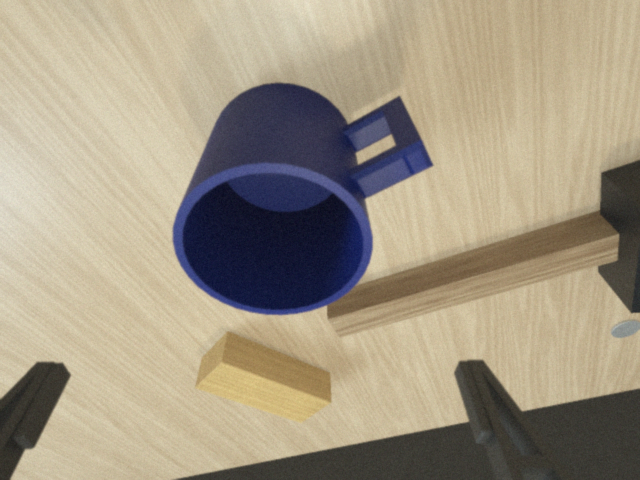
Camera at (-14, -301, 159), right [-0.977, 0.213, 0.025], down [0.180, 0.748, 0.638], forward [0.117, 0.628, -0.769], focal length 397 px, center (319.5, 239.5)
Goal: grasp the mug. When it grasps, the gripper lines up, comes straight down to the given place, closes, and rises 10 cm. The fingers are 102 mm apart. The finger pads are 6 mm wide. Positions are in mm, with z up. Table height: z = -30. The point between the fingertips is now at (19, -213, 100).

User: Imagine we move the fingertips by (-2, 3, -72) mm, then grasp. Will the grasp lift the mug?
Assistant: Yes.
